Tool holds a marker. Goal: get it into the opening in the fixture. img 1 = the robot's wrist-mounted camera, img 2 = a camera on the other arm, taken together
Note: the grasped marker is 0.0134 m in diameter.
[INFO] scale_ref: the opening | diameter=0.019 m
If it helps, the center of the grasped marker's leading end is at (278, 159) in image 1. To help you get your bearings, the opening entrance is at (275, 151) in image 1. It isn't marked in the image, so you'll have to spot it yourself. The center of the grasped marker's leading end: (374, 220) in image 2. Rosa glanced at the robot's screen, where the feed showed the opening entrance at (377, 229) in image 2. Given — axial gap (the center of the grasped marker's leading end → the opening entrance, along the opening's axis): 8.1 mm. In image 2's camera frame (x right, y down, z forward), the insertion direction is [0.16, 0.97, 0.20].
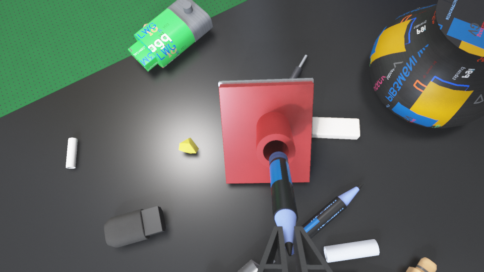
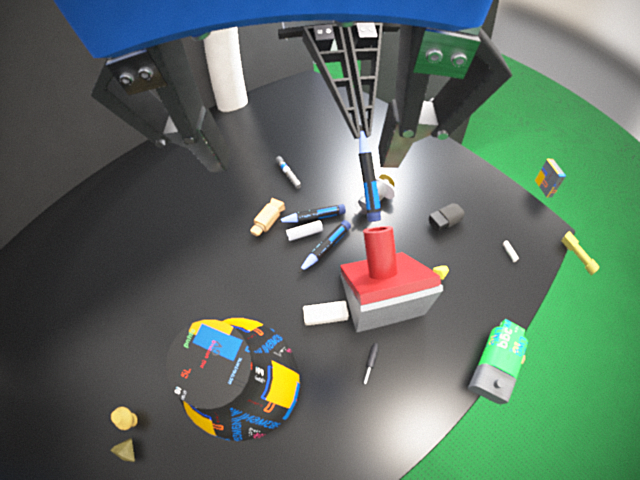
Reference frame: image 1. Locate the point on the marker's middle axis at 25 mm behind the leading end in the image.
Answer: (280, 177)
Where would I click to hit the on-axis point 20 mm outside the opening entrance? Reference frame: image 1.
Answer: (277, 165)
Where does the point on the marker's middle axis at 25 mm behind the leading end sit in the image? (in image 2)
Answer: (371, 194)
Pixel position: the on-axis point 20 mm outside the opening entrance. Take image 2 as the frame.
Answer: (375, 208)
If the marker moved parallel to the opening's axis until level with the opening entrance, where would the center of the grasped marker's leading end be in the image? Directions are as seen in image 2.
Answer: (375, 229)
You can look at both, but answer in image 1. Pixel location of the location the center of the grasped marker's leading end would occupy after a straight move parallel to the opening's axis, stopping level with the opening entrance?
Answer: (277, 154)
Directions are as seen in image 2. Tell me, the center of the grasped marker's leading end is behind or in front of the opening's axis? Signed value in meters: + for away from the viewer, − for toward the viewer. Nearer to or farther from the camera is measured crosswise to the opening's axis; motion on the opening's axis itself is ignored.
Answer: +0.001
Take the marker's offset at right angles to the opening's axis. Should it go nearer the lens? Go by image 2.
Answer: Yes
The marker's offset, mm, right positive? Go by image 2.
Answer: -2 mm
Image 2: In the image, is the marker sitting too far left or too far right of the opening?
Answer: Left
